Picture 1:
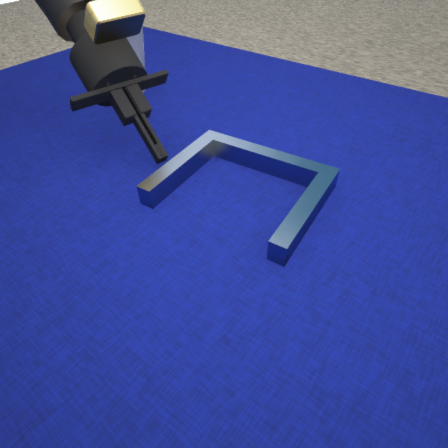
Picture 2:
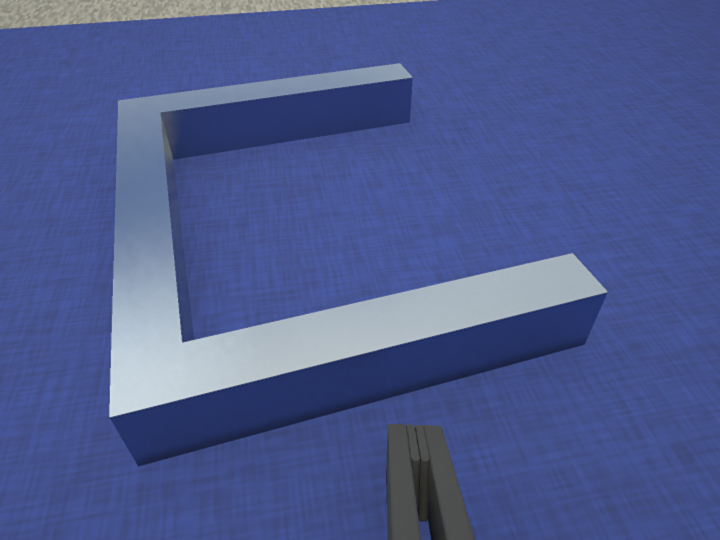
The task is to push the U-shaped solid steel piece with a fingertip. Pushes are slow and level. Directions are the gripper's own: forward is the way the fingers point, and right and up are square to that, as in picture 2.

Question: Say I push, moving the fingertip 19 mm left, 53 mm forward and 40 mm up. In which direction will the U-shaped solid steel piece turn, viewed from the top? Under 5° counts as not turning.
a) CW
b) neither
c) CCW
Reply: c

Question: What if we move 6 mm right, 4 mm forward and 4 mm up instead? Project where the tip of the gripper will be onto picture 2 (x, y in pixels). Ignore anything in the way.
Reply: [439, 430]

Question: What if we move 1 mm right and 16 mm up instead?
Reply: [420, 388]

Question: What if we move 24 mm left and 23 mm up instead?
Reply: [315, 357]

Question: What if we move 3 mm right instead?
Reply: [425, 452]
